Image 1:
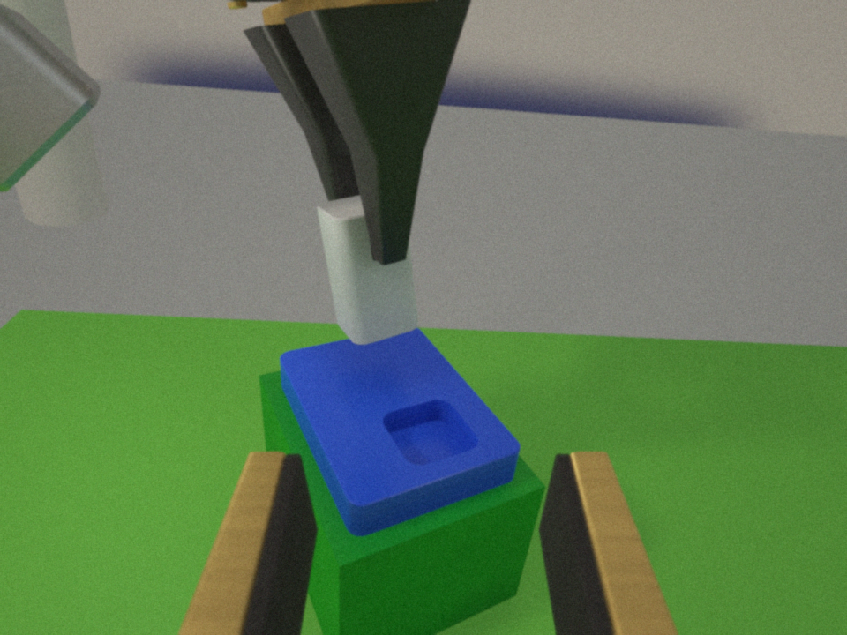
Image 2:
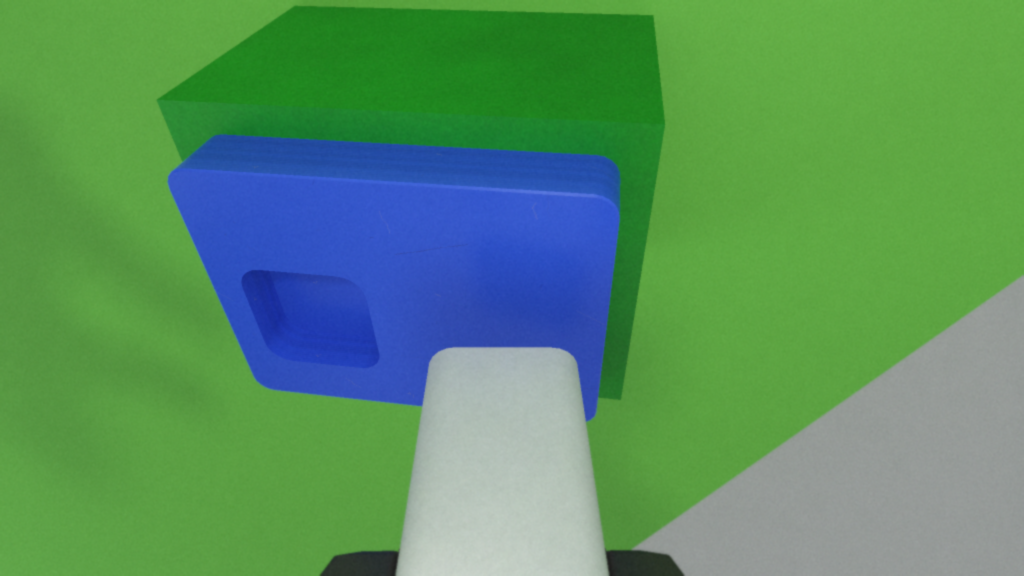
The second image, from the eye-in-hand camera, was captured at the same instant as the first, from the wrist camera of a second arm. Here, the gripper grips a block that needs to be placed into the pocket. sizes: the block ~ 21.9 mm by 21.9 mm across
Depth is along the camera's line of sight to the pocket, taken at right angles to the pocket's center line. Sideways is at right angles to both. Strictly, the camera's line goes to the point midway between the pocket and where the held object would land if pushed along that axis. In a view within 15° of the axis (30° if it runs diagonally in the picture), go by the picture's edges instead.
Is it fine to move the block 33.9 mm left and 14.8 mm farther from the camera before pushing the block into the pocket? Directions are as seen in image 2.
No. Tilt the block's rear end 6 degrees left and 9 degrees farther from the camera, pivoting on its tip. Then make that move, and guide it straight in.
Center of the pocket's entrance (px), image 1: [429, 430]
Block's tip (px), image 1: [377, 324]
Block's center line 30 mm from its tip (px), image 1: [364, 235]
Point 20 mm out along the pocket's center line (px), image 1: [436, 374]
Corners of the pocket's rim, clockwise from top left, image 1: [377, 415], [445, 396], [484, 445], [411, 469]
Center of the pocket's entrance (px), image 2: [312, 321]
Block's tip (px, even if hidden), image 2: [503, 400]
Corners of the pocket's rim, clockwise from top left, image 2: [234, 267], [361, 278], [383, 370], [271, 358]
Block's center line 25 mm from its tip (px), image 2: [502, 550]
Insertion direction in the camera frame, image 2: [0.15, -0.64, 0.75]
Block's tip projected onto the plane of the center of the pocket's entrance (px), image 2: [515, 337]
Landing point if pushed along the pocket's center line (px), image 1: [376, 359]
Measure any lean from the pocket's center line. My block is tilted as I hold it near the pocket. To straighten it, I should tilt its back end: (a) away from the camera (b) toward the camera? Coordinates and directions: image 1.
b
